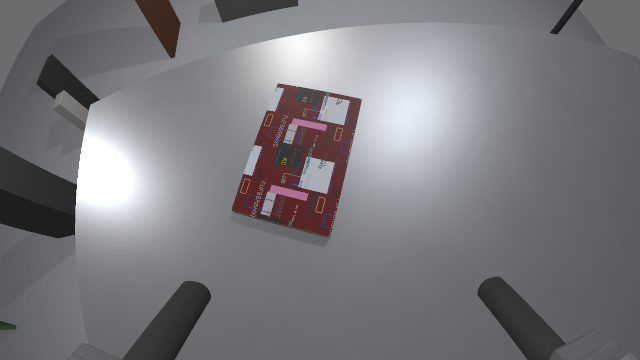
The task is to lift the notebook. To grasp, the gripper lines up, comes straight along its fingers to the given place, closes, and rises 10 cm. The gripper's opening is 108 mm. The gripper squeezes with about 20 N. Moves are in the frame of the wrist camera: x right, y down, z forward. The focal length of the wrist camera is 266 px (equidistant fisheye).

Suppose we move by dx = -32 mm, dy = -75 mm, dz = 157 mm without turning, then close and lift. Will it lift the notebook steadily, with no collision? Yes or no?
No

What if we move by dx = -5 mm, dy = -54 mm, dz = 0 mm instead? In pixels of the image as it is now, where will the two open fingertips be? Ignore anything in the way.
[193, 155] and [473, 156]
